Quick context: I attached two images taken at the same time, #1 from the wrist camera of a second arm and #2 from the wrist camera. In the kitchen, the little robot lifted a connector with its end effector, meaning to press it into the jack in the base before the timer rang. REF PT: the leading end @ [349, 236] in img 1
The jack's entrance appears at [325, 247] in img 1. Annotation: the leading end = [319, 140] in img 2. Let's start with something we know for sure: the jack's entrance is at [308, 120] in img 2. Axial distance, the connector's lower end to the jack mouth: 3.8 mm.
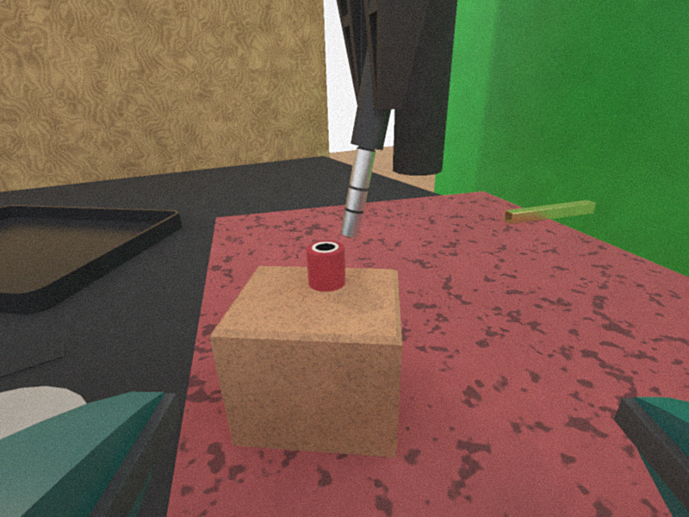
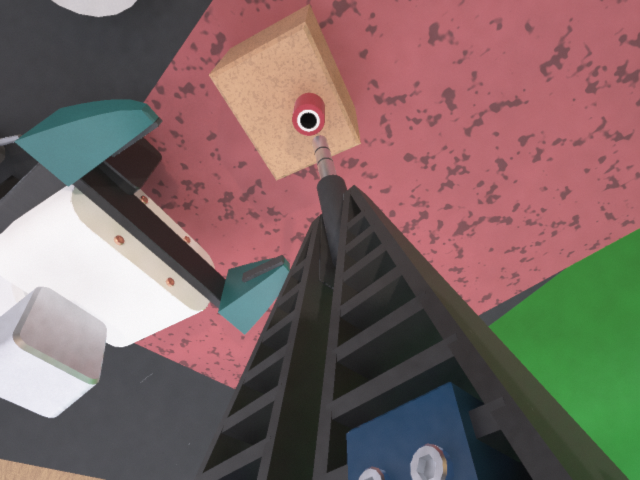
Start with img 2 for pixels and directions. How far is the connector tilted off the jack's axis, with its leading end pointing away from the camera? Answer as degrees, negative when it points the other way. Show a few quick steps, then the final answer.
If it were straight, the connector would be seen about 25° from end-on
It's seen about 33° from end-on
Its tail end leans 33 - 25 = 8° farther from the camera, so its leading end points closer to the camera
Answer: -8
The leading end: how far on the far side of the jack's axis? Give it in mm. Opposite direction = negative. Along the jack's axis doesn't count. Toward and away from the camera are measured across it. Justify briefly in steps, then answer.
Img 2: leading end at [319, 140], jack at [308, 120]
Img 1: leading end at [349, 236], jack at [325, 247]
Let g be the gap along the axis, d the offset away from img 2's camera, and s the offset to the right in img 2
s ≈ 5.0 mm
In img 2 it looks 7.4 mm out along the axis: 0.37 g + 0.93 d - 0.04 s = 7.4
In img 1 it looks 3.3 mm out along the axis: 0.92 g - 0.25 d + 0.3 s = 3.3
Solving: g = 3.8 mm, d = 6.7 mm
Answer: 6.7
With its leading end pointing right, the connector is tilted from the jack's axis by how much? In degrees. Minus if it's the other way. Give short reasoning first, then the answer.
Leading end at [319, 140]
30 mm back along its center line: [331, 186]
If it were straight, that would be at [318, 177]
The difference has a component of 14.0 px right
At about 2.8 px/mm, that's 14.0 / 2.8 = 5.0 mm
Its tail end leans asin(5.0 / 30) = 10° that way, so its leading end points left
Answer: -10
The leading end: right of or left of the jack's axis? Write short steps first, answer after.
Leading end at [319, 140], jack at [308, 120]
Gap along the axis ≈ 3.8 mm
Pushed straight in, it lands at [319, 136]
Its miss has a component of 12.1 px right
Scale that way ≈ 2.41 px/mm
Offset = 12.1 / 2.41 = 5.0 mm
Answer: right
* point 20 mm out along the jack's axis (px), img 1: [322, 190]
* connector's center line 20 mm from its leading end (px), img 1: [360, 178]
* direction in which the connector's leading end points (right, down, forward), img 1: [-0.18, 0.92, 0.36]
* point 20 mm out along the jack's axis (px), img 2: [306, 141]
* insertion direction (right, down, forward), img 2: [0.00, -0.62, 0.79]
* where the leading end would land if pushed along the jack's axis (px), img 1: [349, 246]
